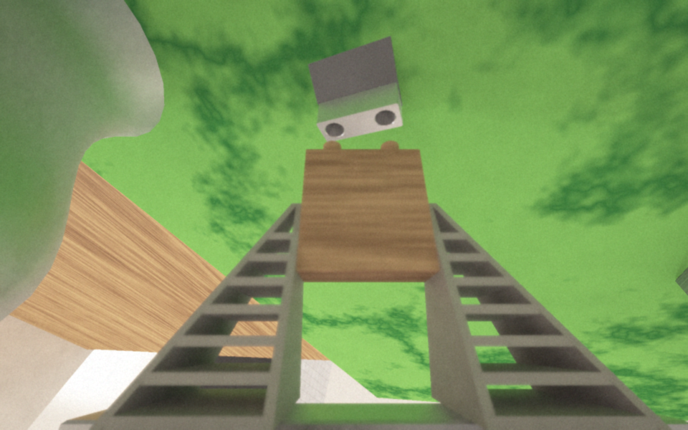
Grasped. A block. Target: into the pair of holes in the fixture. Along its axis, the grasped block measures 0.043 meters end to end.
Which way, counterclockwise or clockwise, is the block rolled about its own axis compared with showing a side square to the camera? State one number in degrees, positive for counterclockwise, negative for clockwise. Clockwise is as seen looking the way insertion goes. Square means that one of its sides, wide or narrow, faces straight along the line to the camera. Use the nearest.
-5
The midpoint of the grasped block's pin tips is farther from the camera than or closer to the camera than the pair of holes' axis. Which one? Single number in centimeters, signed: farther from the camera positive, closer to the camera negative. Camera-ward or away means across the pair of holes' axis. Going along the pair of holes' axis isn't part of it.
-0.26
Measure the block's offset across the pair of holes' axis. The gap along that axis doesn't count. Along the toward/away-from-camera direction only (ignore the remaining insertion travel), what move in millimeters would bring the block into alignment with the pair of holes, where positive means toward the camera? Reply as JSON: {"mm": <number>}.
{"mm": -2.6}
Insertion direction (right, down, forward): [0.05, -0.91, 0.42]
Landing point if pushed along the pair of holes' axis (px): [361, 119]
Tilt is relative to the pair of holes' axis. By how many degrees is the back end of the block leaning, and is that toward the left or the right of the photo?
3°, toward the right.
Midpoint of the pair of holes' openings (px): [359, 124]
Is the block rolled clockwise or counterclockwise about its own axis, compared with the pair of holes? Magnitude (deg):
21 degrees clockwise
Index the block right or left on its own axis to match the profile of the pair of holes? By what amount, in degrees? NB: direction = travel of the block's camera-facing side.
21 degrees left
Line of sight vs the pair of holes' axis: 46 degrees
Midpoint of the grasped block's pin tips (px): [360, 145]
